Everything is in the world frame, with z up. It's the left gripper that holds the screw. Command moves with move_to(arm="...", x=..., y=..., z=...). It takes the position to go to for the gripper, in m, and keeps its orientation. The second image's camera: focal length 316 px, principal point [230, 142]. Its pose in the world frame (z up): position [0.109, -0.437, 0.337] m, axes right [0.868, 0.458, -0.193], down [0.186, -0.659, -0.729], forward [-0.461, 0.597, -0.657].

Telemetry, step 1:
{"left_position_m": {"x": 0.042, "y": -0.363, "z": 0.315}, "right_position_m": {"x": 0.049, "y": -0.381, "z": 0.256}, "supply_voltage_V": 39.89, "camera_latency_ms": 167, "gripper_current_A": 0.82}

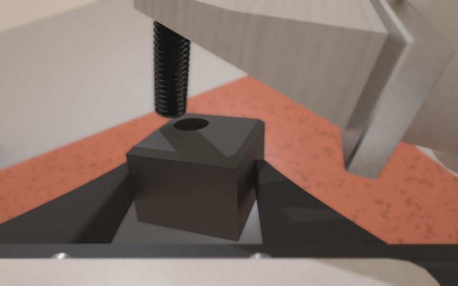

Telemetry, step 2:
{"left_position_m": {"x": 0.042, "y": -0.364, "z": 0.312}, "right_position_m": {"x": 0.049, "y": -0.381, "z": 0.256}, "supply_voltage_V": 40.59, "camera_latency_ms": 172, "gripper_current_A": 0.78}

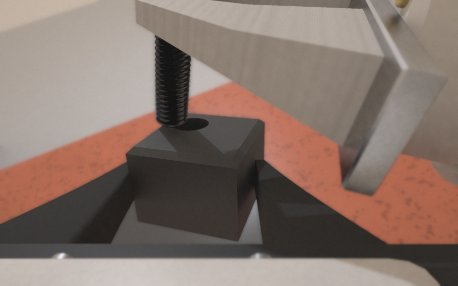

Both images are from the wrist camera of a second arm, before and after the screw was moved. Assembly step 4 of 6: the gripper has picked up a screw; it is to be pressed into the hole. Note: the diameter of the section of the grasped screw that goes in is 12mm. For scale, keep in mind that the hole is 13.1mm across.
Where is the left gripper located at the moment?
{"x": 0.042, "y": -0.364, "z": 0.312}
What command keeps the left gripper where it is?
move_to(arm="left", x=0.042, y=-0.364, z=0.312)
